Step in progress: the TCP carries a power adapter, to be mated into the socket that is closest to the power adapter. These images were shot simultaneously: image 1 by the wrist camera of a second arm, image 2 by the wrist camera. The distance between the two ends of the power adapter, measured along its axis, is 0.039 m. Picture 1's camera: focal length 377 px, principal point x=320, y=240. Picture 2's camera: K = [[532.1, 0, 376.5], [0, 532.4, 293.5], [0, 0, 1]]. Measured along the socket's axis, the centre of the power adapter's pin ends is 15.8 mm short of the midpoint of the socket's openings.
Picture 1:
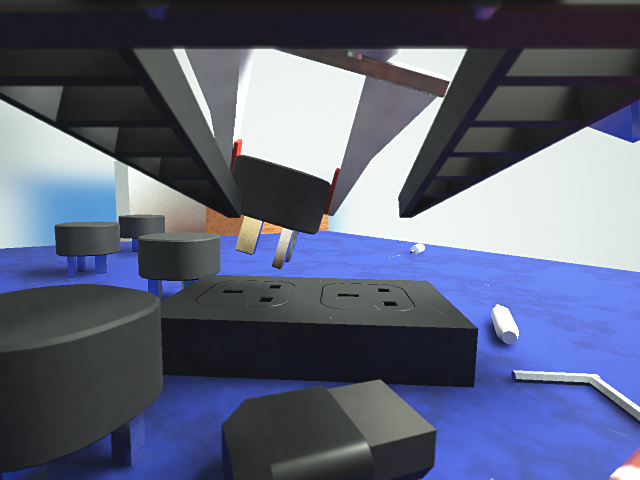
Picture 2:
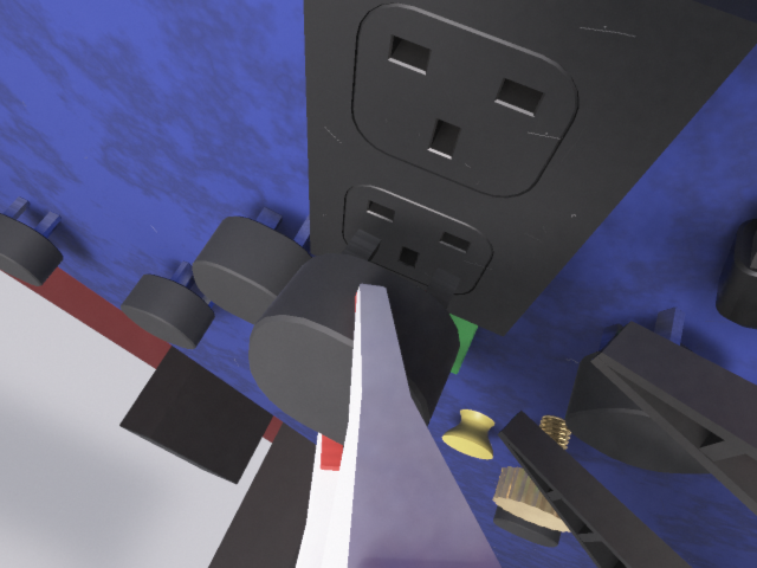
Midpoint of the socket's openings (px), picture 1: x=249, y=291
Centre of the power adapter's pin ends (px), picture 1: x=261, y=257
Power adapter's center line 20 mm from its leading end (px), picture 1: x=273, y=213
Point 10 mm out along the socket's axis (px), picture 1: x=249, y=269
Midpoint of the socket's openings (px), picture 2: x=412, y=244
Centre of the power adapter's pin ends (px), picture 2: x=398, y=281
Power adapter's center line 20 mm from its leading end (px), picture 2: x=367, y=334
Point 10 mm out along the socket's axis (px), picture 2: x=399, y=272
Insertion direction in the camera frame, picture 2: [0.40, -0.81, 0.43]
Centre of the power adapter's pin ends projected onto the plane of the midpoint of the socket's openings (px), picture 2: x=419, y=236
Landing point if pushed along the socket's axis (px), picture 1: x=261, y=293
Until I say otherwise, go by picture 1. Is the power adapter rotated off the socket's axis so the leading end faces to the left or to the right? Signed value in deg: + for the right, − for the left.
-16
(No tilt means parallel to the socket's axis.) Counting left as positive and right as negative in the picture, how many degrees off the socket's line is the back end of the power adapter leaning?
-16°
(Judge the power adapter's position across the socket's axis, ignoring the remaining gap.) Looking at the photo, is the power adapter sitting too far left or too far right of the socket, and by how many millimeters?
Too far right, 5.2 mm
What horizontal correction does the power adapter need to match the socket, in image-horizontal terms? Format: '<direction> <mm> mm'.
left 5.2 mm
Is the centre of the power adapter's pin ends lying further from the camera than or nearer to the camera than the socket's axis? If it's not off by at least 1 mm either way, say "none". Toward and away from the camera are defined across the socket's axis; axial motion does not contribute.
Nearer
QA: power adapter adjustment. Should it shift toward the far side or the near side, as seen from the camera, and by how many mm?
Far side, 2.6 mm
